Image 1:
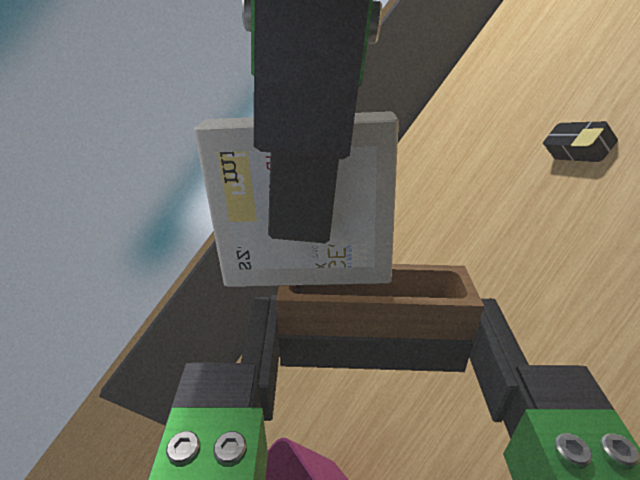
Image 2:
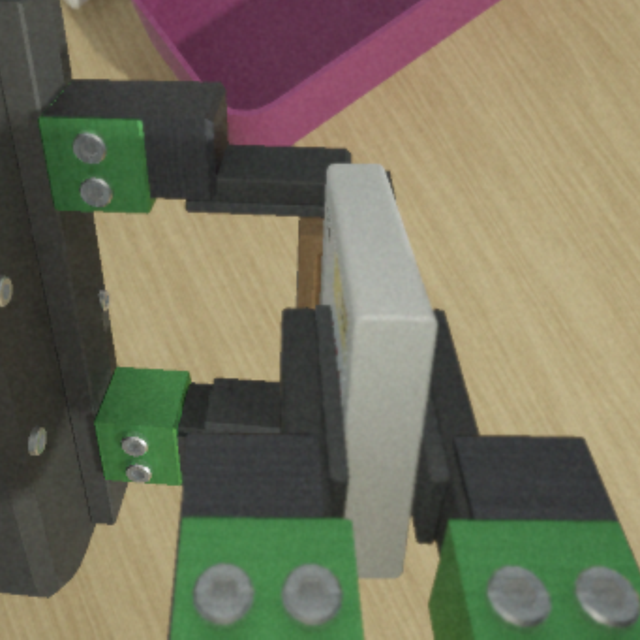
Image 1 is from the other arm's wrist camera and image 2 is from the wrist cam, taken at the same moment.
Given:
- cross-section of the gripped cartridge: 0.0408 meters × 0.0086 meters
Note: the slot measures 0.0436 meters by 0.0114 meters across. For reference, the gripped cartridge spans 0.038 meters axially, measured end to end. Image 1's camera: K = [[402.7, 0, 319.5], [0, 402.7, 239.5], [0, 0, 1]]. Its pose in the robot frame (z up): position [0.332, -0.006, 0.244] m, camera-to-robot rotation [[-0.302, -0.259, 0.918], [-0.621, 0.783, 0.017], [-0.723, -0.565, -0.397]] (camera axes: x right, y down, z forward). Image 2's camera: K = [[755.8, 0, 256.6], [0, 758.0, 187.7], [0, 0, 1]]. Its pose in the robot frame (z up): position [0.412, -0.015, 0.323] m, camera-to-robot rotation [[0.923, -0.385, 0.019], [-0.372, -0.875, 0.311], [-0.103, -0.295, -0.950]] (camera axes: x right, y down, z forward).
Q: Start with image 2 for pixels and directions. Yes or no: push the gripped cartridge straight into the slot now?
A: No. Tilt the gripped cartridge's tail end 3.3 degrees left and 3.0 degrees away from the camera, pivoting on its leading end. Shift the gripped cartridge 2 mm left and 17 mm away from the camera. Then guide it straight in.
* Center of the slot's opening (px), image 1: [376, 281]
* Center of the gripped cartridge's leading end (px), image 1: [307, 275]
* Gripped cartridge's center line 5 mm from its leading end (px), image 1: [306, 258]
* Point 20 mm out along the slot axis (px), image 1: [383, 210]
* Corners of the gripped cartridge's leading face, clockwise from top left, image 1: [231, 268], [388, 264], [392, 284], [223, 287]
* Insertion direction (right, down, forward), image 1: [-0.01, 0.85, 0.52]
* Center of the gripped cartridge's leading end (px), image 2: [347, 278]
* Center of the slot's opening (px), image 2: [342, 354]
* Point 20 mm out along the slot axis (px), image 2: [348, 445]
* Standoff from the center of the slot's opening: 1 mm
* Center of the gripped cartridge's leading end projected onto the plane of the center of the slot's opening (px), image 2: [347, 273]
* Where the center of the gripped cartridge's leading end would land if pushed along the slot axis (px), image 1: [307, 280]
